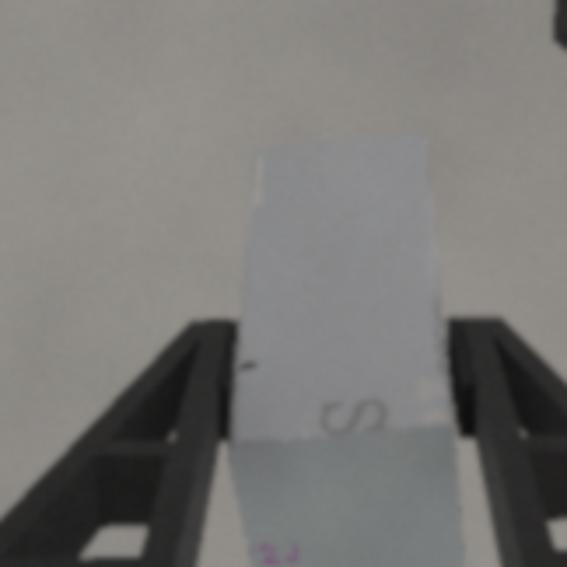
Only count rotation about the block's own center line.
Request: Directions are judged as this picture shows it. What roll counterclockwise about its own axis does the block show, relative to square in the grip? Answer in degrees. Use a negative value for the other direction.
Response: 6
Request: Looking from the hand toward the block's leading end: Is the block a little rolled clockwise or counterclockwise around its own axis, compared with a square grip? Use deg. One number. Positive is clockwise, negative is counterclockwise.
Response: -6
